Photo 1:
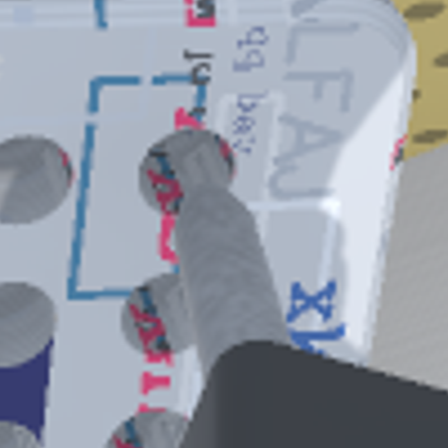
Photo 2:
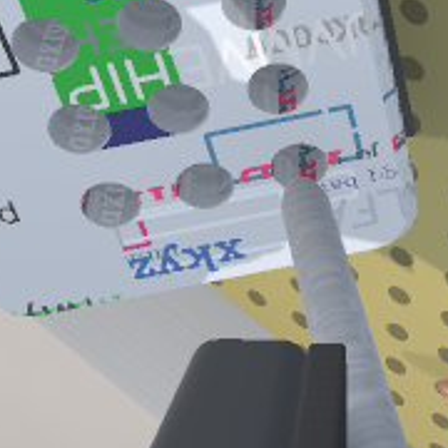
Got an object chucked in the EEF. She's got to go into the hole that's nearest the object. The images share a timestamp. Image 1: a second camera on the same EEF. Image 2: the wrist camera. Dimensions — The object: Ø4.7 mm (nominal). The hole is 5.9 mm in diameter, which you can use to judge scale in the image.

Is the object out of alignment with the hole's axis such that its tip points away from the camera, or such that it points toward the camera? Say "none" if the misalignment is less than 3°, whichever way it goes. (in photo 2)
Away
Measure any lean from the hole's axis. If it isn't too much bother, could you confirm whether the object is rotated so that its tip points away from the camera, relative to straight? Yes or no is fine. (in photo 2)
Yes
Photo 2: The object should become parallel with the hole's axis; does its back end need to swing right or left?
Left
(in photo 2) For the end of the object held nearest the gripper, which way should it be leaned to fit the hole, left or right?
left
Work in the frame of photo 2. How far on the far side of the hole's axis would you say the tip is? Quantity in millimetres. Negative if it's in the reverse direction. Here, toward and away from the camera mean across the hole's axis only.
0
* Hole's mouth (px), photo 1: [187, 172]
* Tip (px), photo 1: [208, 208]
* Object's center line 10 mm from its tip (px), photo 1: [233, 305]
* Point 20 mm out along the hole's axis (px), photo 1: [290, 422]
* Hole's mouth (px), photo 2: [299, 167]
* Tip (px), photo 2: [301, 190]
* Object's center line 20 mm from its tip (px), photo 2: [333, 309]
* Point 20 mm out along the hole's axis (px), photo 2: [306, 312]
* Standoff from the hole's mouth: 3 mm
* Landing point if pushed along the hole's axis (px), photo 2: [300, 170]
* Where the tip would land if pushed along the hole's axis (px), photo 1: [193, 173]
